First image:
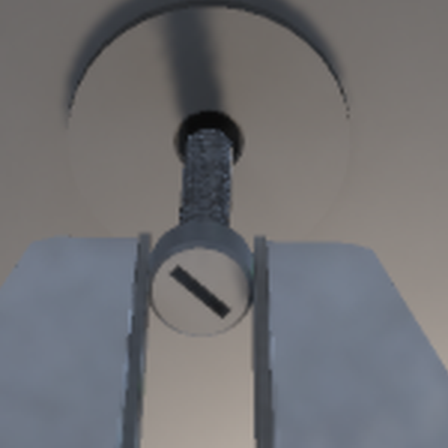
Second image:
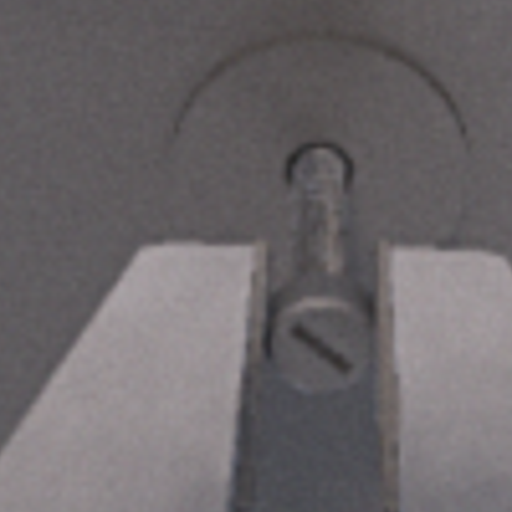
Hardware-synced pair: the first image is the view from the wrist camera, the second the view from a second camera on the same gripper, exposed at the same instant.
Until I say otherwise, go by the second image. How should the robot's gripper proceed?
It's lined up and straight, so push it straight in.
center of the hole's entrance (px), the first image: [209, 141]
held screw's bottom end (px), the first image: [208, 150]
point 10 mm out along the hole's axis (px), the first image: [207, 210]
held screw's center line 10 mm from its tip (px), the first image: [204, 222]
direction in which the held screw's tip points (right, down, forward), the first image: [0.01, -0.40, 0.92]
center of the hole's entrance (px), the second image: [319, 174]
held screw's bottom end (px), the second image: [320, 169]
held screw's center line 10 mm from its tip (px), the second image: [320, 261]
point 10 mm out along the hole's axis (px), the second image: [317, 270]
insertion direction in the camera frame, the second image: [0.00, -0.50, 0.87]
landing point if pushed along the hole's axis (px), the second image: [320, 167]
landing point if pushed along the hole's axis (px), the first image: [208, 149]
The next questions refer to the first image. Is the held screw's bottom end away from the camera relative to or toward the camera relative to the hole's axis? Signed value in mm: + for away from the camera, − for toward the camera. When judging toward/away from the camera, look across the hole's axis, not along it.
+0.5
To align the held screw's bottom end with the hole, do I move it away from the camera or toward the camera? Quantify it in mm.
0.5 mm toward
